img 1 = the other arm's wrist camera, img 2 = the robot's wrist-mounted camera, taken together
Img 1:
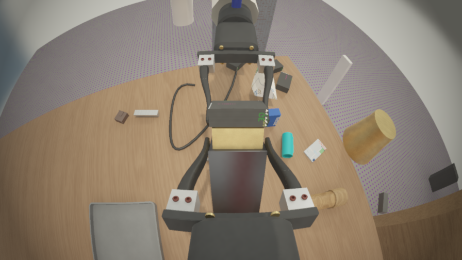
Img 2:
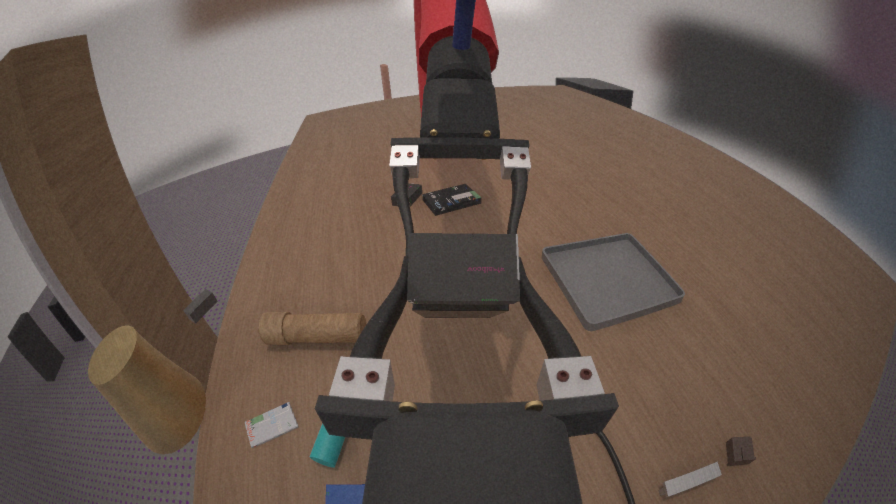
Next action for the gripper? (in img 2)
It's lined up and straight, so guide it straight on.

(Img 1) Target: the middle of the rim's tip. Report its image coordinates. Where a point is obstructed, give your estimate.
[237, 123]

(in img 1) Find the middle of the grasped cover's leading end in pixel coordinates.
[237, 121]

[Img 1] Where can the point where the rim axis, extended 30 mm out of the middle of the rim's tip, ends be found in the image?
[237, 91]

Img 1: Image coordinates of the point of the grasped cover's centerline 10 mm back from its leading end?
[237, 110]

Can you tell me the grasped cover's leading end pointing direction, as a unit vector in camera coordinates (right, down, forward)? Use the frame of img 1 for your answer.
[0.00, 0.93, 0.38]

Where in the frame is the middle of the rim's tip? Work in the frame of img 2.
[462, 273]

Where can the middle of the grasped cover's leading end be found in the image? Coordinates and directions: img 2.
[462, 273]

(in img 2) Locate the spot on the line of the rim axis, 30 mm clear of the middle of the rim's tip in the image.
[465, 260]

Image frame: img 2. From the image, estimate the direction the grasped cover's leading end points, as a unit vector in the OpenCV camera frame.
[0.00, 0.24, 0.97]

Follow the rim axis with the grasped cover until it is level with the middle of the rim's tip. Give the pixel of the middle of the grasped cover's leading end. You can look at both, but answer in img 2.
[462, 273]

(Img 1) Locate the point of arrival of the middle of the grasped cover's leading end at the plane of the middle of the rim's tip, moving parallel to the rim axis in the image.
[237, 123]
